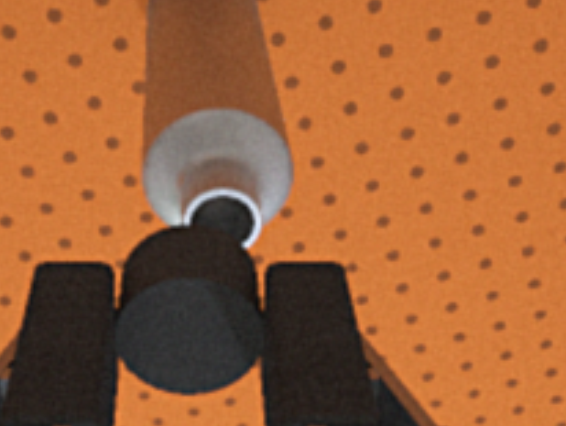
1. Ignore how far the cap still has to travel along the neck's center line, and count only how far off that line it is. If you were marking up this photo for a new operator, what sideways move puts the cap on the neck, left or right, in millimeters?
Right, 5.2 mm

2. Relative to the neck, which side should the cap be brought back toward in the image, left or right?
Right

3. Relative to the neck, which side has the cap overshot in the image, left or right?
Left

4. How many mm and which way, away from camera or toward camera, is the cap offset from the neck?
4.7 mm toward the camera.
